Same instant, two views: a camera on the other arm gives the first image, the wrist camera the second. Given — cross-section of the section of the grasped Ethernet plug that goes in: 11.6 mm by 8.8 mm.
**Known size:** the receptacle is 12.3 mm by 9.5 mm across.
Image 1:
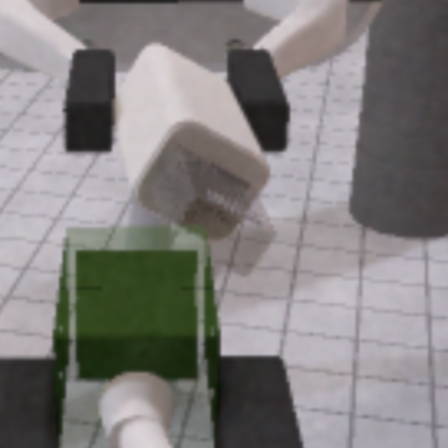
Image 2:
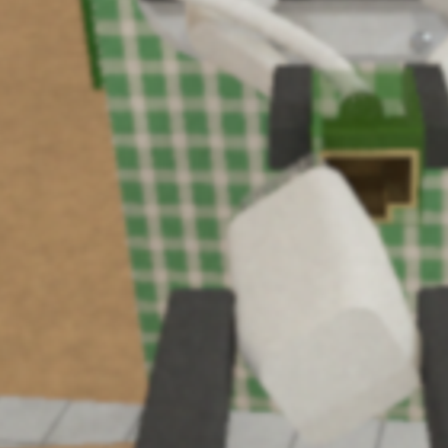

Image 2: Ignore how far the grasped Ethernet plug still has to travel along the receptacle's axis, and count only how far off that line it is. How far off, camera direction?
2 mm too close to the camera.

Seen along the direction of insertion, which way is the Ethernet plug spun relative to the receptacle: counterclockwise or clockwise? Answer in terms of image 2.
It's spun counterclockwise.

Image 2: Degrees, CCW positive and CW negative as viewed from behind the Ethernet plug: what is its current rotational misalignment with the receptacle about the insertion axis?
31°

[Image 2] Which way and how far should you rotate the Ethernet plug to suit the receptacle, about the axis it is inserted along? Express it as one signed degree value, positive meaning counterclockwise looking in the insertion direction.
-31°

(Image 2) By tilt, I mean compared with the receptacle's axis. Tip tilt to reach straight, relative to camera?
4° toward the camera.

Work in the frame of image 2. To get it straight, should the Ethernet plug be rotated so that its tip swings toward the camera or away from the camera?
Toward the camera

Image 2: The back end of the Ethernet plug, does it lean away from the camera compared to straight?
No

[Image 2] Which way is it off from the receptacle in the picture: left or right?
Left

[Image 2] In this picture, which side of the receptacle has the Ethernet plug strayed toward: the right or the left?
It has strayed toward the left.

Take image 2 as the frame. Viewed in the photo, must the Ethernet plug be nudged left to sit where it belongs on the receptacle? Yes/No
No

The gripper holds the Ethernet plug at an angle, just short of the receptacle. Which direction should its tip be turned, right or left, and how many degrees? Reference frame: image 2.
Right, 6 degrees

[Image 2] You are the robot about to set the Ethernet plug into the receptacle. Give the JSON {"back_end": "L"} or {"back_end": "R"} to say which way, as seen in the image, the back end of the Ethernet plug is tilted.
{"back_end": "R"}

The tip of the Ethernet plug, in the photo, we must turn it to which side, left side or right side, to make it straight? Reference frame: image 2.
right
